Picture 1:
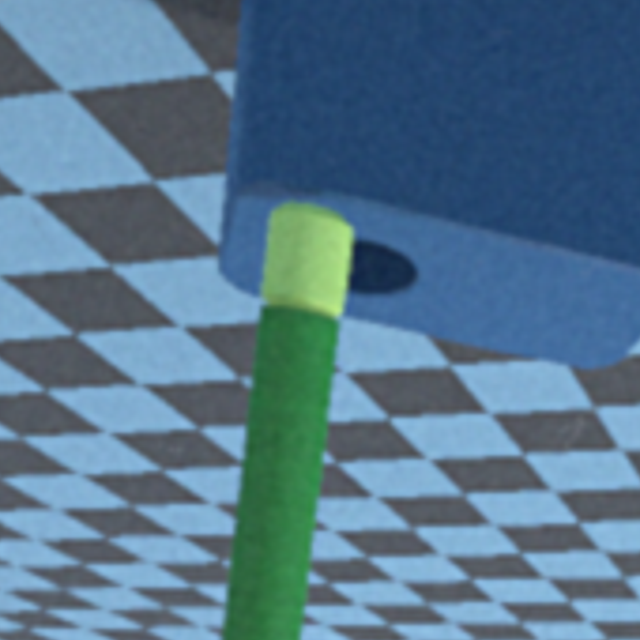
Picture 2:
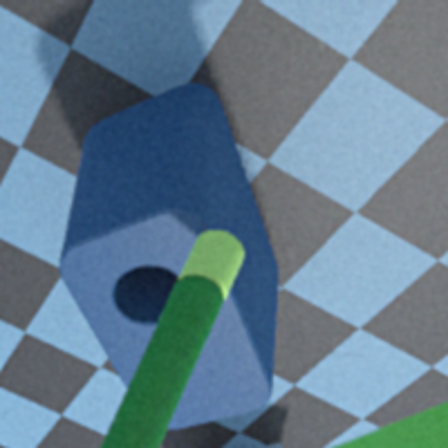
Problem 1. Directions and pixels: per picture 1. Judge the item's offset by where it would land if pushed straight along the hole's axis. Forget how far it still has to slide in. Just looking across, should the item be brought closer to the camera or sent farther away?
farther away
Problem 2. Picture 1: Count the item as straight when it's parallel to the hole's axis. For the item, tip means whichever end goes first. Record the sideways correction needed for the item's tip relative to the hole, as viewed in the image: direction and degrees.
Left, 2°
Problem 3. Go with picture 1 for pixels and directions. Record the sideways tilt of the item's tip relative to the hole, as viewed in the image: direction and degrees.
Right, 2°
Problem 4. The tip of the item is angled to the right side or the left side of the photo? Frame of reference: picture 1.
It is angled to the right side.
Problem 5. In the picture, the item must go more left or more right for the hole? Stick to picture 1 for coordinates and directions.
More right
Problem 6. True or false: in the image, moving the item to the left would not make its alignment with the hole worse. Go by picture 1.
False
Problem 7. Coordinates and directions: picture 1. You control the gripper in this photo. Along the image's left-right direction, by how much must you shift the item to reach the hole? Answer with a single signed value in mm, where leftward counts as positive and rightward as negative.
-5.1 mm
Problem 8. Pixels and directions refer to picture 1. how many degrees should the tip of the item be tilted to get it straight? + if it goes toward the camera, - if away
-16°
